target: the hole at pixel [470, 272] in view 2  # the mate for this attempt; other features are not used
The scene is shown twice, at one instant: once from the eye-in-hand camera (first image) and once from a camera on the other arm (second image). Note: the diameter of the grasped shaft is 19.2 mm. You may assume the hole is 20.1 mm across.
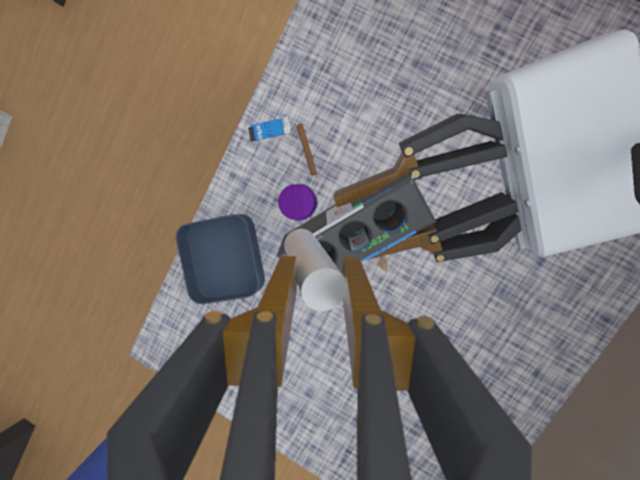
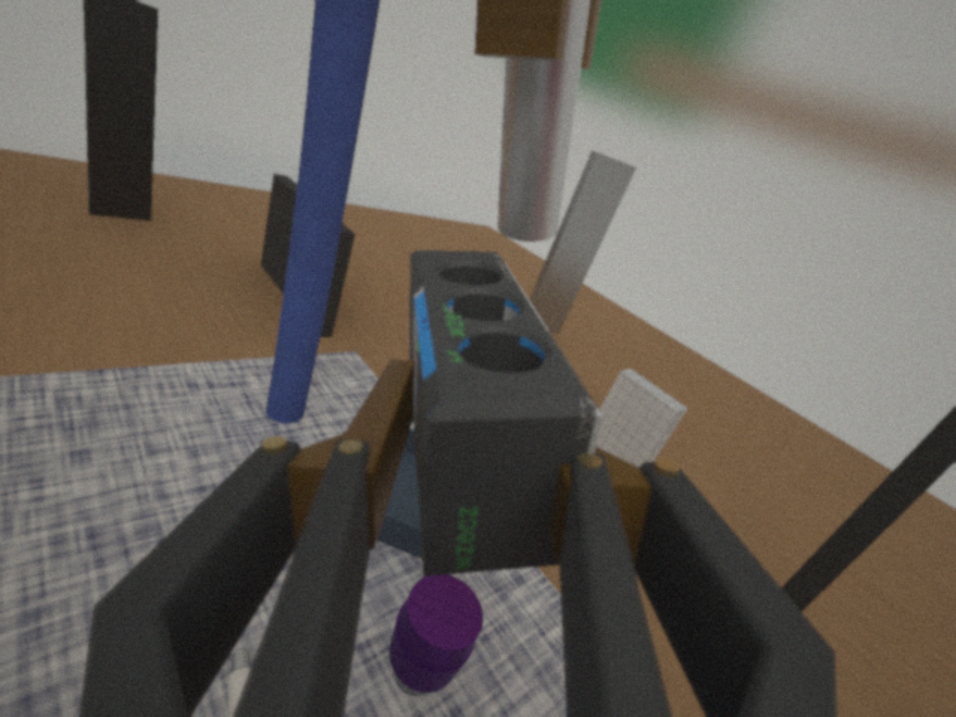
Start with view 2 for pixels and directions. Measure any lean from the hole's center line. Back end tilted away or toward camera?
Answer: toward
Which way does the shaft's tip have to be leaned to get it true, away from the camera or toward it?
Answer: Toward
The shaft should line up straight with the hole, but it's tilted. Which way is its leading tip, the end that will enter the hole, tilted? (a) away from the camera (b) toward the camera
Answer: a
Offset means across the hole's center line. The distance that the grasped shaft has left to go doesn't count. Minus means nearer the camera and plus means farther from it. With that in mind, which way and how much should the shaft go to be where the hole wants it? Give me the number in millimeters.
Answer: -7.3 mm
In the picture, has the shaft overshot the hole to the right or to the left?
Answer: It has overshot to the right.
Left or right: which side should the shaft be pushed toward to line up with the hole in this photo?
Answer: left
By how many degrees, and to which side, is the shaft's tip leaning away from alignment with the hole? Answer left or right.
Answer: 2 degrees, right
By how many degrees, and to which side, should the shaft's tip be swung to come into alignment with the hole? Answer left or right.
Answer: 2 degrees, left
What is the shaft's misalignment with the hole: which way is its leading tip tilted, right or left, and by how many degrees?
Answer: Right, 2 degrees
